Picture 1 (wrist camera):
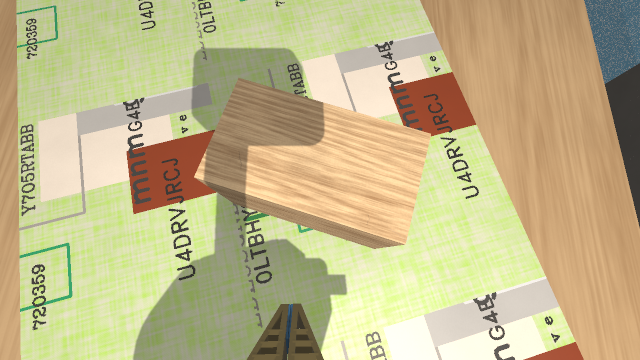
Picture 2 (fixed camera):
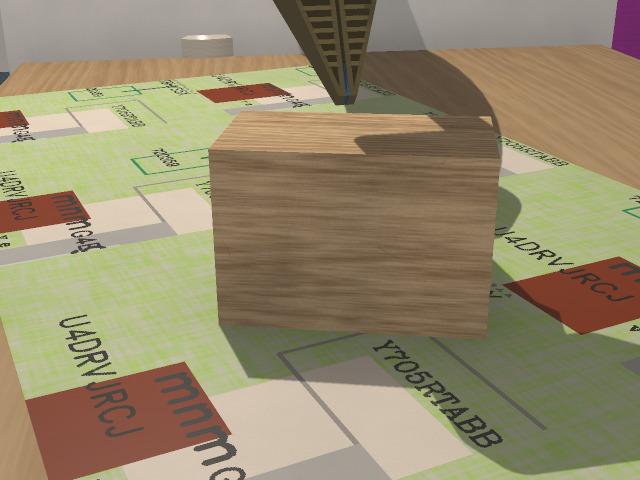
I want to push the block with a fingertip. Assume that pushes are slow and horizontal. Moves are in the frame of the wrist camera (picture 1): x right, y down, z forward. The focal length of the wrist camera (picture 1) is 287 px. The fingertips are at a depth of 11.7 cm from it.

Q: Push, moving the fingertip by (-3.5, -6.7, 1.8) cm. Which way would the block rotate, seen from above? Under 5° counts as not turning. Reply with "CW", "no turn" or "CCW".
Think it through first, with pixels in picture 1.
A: The push goes from (291, 311) to (219, 150).
In picture 1, it goes mostly up.
The center of mass is at (315, 175). Projected to the push's height, it's at (315, 158).
The push's line passes left of the center of mass.
Pushing up, left of the center of mass, turns it clockwise.
Answer: CW

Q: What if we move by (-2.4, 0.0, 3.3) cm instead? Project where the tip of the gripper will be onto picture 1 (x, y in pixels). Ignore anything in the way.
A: (252, 282)

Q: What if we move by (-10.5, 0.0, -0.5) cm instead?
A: (19, 317)
